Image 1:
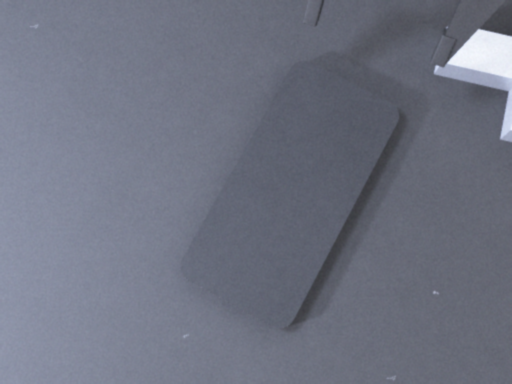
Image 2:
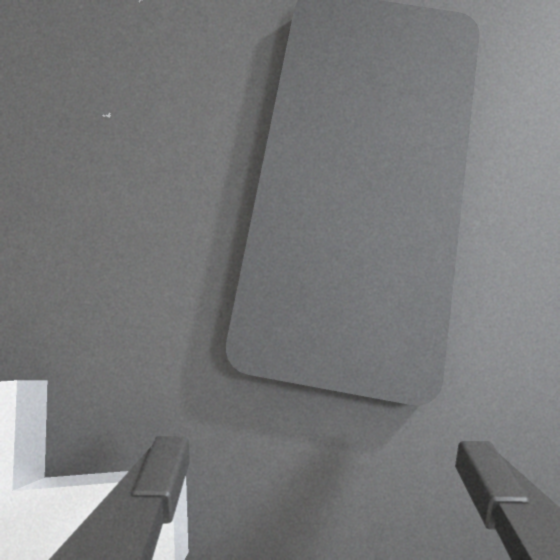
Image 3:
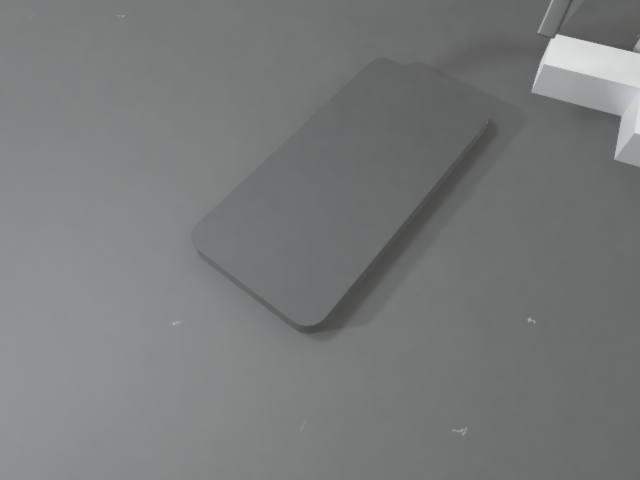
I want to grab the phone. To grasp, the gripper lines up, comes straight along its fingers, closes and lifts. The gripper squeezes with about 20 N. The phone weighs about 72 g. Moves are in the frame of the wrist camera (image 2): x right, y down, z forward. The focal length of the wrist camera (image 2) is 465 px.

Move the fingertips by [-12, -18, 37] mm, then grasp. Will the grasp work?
No

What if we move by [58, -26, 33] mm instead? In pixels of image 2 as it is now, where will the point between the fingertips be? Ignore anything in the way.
[496, 329]

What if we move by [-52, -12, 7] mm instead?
[120, 395]

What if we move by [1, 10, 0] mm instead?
[327, 491]
